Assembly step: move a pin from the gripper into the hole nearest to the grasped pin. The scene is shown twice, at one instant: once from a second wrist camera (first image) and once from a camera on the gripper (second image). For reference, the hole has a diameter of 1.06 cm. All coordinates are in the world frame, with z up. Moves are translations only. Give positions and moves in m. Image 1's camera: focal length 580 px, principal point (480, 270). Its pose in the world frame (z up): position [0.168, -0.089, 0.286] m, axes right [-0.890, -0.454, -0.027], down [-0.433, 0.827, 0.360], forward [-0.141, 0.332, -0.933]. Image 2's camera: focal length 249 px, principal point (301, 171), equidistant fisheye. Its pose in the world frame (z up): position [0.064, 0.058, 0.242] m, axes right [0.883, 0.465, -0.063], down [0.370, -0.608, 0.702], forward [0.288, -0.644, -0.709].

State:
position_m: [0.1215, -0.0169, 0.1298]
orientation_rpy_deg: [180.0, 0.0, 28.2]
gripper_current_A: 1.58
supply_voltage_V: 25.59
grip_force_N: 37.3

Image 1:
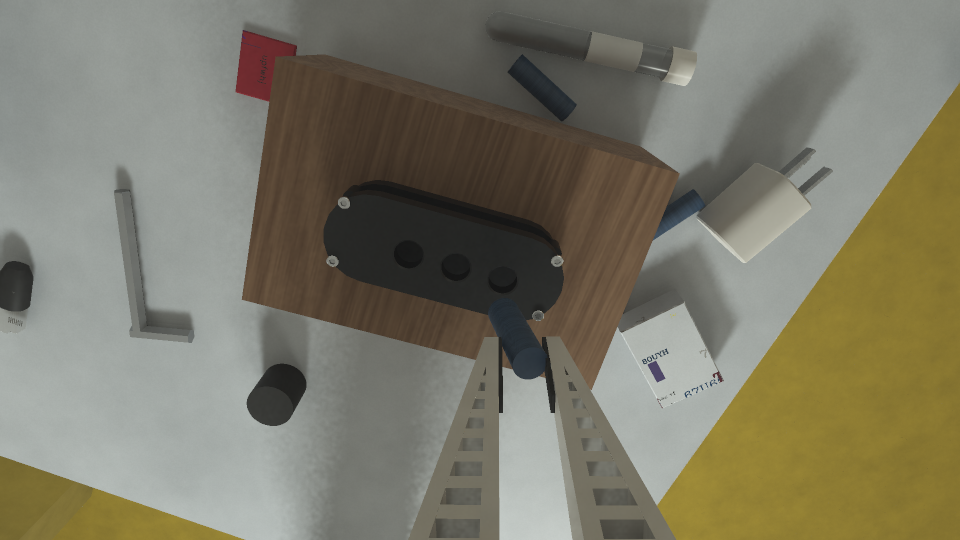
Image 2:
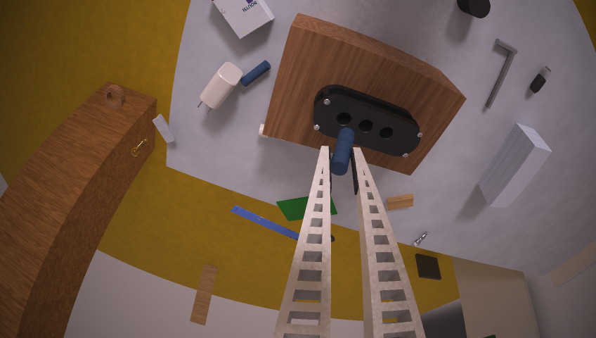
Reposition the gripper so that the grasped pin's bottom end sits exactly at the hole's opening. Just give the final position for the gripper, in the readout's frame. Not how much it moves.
[0.1226, -0.0190, 0.1078]
